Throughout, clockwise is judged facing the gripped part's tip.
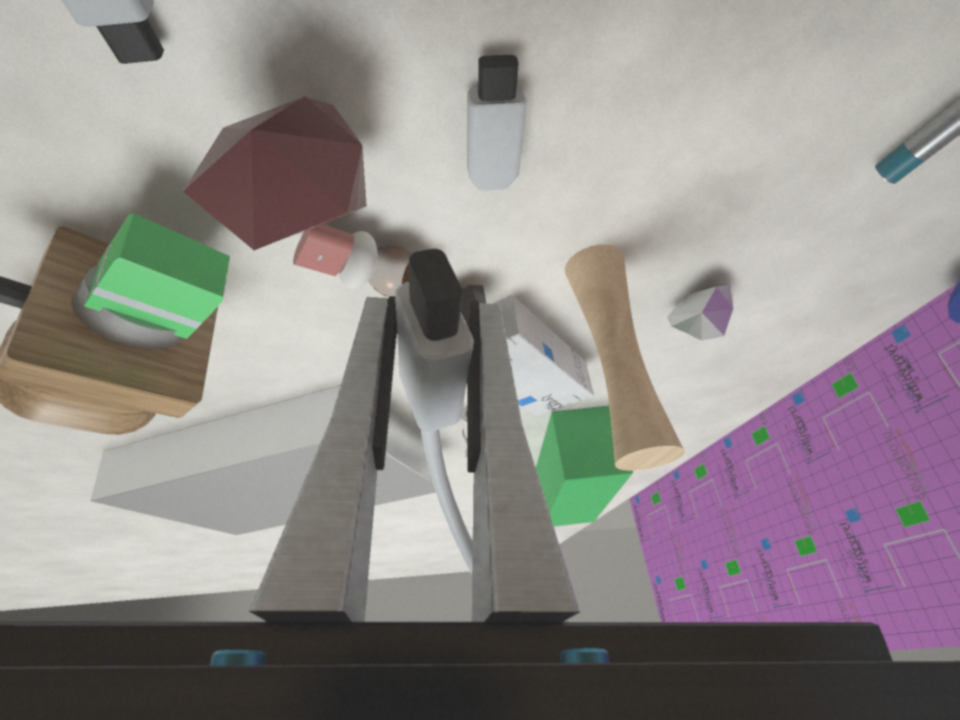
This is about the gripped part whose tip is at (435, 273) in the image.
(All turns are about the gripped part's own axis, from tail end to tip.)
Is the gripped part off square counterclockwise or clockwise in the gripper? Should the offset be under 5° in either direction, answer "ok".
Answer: counterclockwise
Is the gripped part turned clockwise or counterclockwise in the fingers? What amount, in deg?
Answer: counterclockwise, 21.3°
